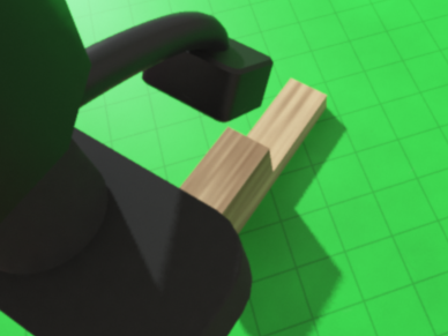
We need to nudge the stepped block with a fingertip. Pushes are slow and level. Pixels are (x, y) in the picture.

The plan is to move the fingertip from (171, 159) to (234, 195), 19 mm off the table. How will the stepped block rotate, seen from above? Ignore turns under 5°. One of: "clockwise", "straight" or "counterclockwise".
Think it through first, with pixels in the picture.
In the picture, it goes mostly right.
The center of mass is at (244, 170).
The push's line passes below the center of mass.
Pushing right, below the center of mass, turns it counterclockwise.
Answer: counterclockwise
